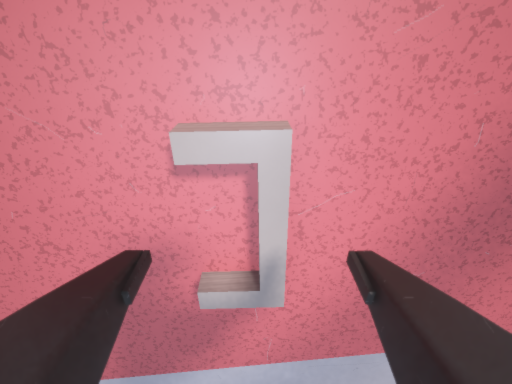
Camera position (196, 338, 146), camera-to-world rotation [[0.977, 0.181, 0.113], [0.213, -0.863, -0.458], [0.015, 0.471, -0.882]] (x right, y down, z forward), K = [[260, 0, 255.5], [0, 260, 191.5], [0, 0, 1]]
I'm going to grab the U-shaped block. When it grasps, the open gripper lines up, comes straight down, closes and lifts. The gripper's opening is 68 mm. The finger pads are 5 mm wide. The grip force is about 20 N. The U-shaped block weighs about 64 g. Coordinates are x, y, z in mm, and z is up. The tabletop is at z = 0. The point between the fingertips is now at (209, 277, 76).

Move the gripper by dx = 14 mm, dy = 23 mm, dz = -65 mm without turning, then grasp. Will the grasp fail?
Yes
